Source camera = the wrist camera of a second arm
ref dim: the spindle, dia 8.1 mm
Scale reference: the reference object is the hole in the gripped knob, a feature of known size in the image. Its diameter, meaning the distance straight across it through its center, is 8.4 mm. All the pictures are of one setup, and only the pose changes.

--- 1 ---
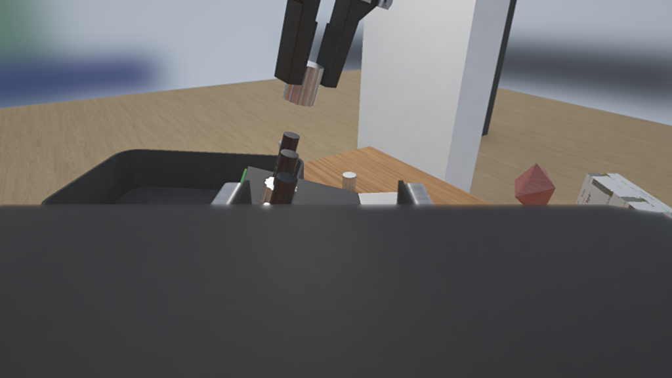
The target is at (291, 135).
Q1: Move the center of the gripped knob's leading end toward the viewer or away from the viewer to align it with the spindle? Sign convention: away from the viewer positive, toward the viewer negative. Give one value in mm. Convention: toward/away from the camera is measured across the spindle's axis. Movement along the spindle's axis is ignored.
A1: 4.6

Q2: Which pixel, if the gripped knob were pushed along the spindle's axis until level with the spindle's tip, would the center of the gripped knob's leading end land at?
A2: (288, 137)

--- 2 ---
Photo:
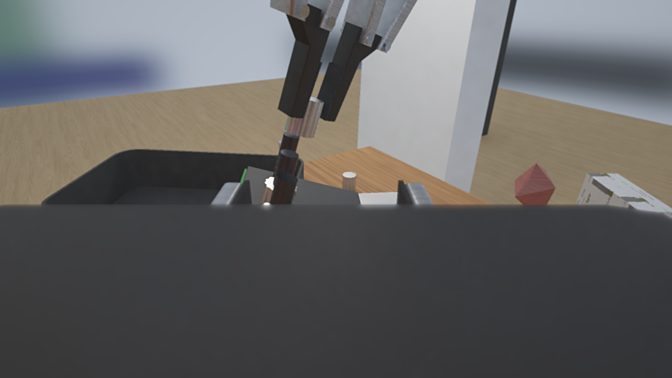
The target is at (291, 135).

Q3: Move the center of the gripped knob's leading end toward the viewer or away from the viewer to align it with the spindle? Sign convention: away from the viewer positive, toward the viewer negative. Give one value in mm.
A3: 2.7

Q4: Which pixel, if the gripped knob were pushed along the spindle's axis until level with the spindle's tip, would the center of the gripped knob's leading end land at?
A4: (297, 138)

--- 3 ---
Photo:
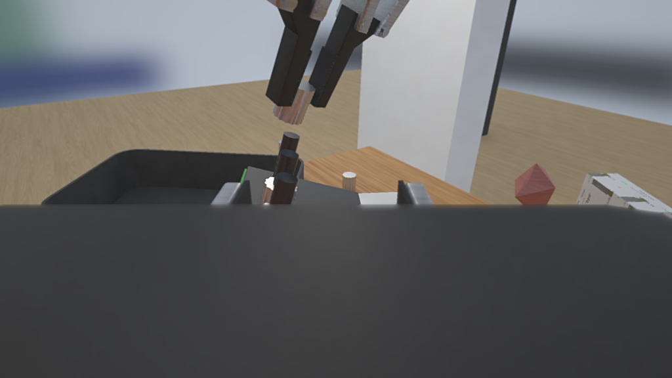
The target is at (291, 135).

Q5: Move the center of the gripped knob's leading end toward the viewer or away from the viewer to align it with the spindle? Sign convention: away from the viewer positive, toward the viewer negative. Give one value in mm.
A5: 1.7

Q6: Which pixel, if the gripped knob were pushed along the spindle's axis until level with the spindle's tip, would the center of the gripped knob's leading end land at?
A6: (283, 133)

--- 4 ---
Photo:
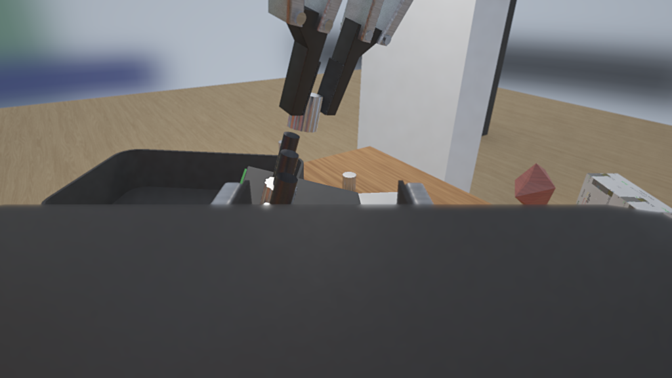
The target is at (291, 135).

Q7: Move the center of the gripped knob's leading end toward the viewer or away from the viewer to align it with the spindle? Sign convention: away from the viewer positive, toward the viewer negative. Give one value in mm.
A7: -4.0

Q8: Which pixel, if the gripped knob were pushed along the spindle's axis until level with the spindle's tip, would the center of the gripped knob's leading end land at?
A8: (300, 134)

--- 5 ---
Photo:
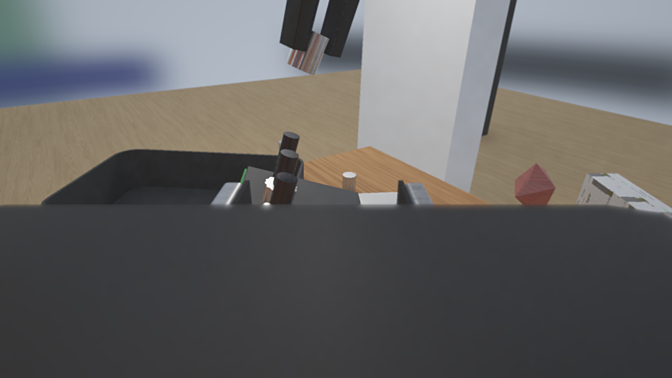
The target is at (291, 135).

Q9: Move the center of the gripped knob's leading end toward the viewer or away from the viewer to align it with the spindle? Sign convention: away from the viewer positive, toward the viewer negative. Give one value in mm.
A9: -4.1

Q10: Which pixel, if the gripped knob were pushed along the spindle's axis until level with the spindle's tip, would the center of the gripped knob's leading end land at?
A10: (284, 130)

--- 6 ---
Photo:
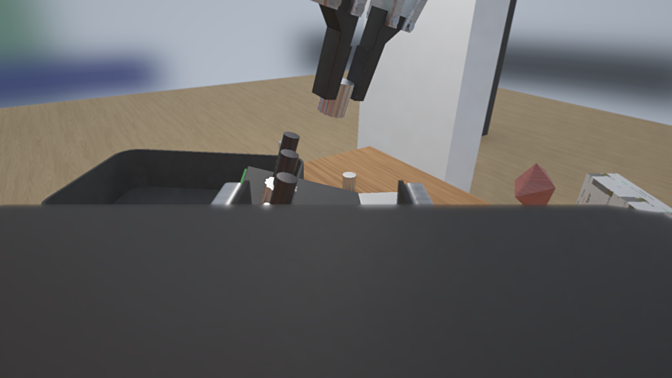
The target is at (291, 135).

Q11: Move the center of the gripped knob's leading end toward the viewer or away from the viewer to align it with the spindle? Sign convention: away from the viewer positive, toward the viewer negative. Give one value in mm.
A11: -16.4

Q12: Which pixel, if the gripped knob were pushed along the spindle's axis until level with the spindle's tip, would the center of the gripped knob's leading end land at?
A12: (324, 133)
